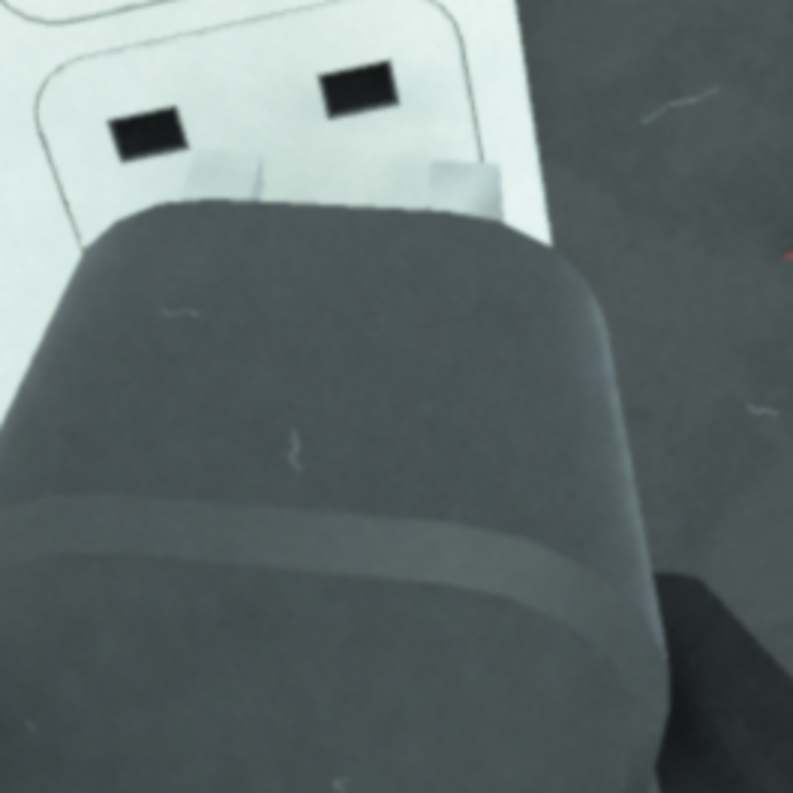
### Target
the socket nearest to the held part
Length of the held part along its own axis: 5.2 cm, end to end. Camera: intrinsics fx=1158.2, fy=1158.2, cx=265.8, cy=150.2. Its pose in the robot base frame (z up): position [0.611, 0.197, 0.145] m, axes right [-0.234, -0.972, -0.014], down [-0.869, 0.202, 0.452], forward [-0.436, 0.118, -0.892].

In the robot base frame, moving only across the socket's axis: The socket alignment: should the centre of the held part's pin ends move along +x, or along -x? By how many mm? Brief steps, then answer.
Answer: Move right ≈ -7.0 mm, along [-0.19, -0.98, 0.00]
Move farther from the camera ≈ -2.2 mm, along [-0.98, 0.19, 0.00]
x: -7.0 × -0.19 + -2.2 × -0.98 = 3.5 mm
Answer: +x, 3.5 mm
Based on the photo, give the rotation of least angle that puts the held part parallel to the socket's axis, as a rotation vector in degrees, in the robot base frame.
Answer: [8, 2, 0]
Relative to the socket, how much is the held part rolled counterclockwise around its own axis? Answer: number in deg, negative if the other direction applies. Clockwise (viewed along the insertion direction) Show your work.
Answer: Across its leading end, its midline runs from (204, 246) to (491, 262)
Matched to the socket, that would run from (208, 271) to (489, 236)
So it's rolled about 12° clockwise
Answer: -12
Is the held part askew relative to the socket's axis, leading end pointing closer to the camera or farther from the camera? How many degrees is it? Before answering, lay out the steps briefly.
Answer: If it were straight, the held part would be seen about 32° from end-on
It's seen about 35° from end-on
Its back end leans 35 - 32 = 3° farther from the camera, so its leading end points closer to the camera
Answer: closer, 3°
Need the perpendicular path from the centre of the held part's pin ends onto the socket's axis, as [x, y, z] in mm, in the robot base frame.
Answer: [3.4, 6.5, 0.0]
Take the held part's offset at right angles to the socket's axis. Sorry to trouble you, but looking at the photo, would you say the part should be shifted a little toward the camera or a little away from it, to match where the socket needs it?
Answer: toward
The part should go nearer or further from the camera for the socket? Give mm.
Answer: Nearer, 2.2 mm.
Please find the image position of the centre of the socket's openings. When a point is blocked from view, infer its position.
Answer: (274, 192)
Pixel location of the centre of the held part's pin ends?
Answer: (345, 254)
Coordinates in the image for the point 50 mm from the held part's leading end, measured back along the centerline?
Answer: (283, 720)
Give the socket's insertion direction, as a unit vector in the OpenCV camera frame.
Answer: [0.01, -0.45, 0.89]
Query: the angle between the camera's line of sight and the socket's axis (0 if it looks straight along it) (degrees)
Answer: 29°
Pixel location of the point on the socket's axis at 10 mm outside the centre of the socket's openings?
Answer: (273, 242)
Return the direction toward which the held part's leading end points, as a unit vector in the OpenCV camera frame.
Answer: [0.13, -0.50, 0.86]
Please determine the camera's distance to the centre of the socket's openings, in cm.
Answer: 12.2 cm
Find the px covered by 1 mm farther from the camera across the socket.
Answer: 8.3
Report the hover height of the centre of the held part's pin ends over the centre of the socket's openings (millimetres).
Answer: 9.1 mm
